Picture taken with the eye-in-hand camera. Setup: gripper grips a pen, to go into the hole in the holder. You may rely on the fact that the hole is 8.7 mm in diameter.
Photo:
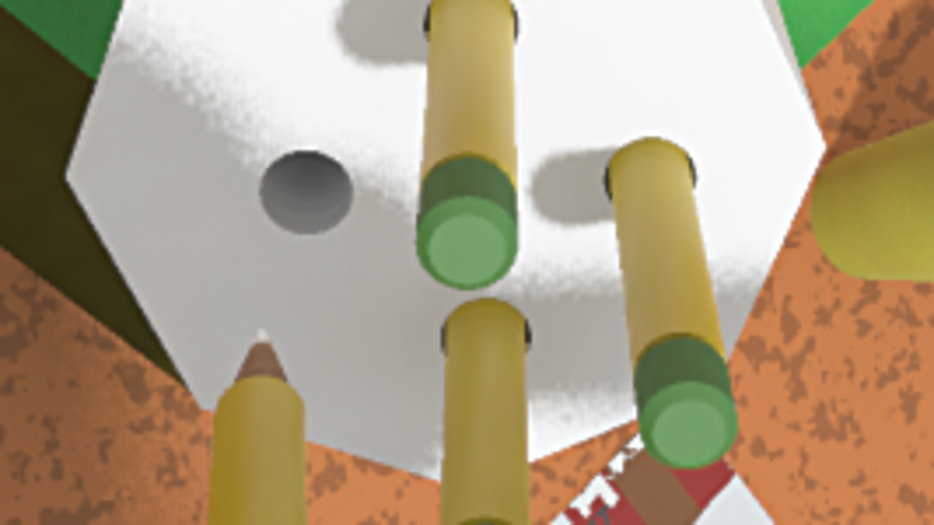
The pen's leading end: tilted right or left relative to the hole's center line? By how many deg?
left, 4 degrees
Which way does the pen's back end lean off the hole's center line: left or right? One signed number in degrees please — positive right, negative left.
4
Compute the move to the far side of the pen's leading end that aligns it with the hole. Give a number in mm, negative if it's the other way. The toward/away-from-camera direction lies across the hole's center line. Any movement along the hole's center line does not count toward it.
-8.4
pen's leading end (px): (262, 332)
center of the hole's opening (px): (306, 192)
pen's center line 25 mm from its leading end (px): (258, 485)
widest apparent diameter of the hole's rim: 94 px
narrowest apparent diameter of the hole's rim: 84 px
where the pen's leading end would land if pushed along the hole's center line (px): (274, 268)
